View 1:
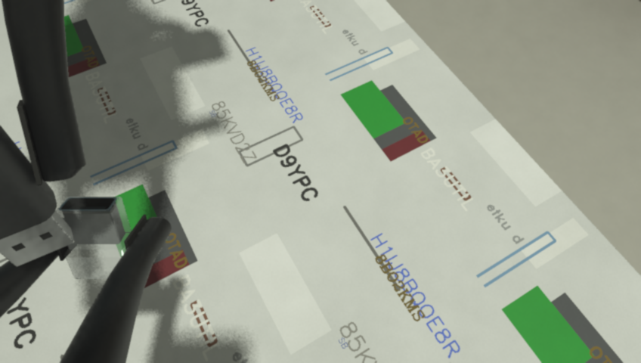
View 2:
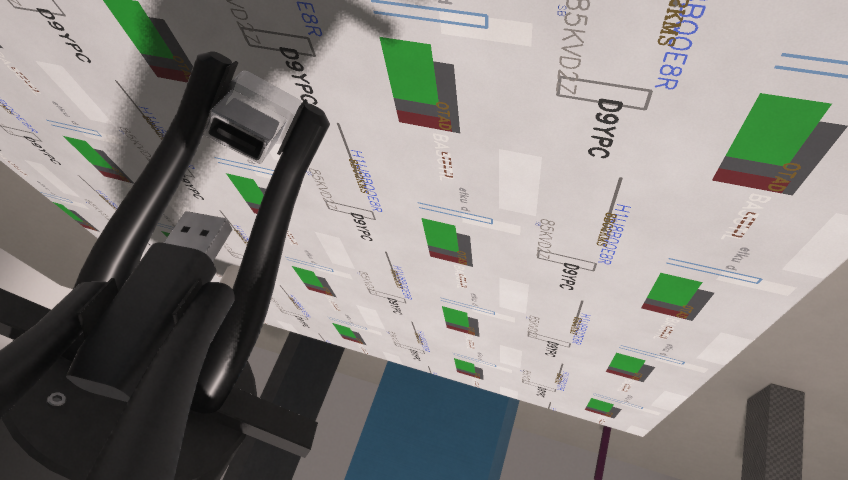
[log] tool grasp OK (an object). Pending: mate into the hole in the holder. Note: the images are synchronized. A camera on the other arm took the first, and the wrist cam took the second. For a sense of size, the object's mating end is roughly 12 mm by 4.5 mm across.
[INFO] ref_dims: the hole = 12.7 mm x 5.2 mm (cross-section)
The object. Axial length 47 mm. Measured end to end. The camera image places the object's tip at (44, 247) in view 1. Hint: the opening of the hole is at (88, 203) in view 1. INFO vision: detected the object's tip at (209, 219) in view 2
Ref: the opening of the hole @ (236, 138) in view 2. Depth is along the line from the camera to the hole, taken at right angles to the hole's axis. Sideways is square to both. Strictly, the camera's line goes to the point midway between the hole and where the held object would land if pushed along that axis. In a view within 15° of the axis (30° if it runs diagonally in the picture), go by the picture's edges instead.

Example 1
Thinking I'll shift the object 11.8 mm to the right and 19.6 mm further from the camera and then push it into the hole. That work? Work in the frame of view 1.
No. Tilt the object's tail end 11° to the right and 15° further from the camera, pivoting on its tip. Turn it 30° clockwise, as seen from its tail end. Then make that move, and guide it straight in.
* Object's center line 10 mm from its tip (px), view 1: (19, 222)
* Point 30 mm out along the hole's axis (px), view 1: (51, 98)
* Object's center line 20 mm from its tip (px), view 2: (167, 283)
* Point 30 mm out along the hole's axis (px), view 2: (179, 204)
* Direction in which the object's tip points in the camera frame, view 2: [0.26, -0.76, 0.59]
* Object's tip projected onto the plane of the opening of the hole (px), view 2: (216, 210)
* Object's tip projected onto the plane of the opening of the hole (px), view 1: (51, 262)
